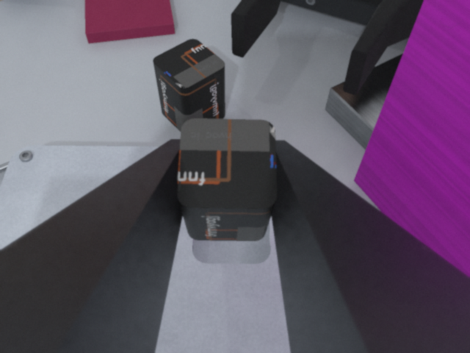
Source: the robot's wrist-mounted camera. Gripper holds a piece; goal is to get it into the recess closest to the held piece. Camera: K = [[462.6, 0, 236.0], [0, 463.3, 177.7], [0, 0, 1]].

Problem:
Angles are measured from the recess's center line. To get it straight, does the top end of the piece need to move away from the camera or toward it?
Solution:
Away
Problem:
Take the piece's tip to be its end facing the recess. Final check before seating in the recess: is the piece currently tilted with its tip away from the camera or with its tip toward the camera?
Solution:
It is tilted with its tip 13° away from the camera.
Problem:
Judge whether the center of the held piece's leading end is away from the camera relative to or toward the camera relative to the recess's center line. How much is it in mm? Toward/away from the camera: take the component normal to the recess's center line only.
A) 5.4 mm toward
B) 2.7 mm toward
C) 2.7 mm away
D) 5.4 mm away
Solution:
A
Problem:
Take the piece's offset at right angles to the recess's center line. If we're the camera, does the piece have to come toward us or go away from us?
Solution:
away from us
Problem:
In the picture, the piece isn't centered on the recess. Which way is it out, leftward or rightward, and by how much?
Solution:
Leftward, 1.3 mm
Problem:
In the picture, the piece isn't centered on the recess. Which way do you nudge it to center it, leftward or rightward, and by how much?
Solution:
Rightward, 1.3 mm
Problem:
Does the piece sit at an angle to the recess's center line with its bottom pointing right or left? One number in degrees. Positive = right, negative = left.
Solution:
0
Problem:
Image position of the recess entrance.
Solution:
[231, 228]
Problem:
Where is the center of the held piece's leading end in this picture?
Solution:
[227, 203]
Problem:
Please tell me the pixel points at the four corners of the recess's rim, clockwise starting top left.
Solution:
[195, 195], [268, 196], [271, 264], [191, 263]
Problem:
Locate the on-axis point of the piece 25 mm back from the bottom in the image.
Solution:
[227, 163]
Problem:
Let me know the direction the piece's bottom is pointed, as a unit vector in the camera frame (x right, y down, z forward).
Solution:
[-0.02, 0.37, 0.93]
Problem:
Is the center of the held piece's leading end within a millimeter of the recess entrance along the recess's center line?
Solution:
No
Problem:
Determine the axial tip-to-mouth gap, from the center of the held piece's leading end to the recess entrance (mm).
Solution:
23.2 mm
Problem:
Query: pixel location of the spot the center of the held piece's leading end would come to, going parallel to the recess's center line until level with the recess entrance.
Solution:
[227, 244]
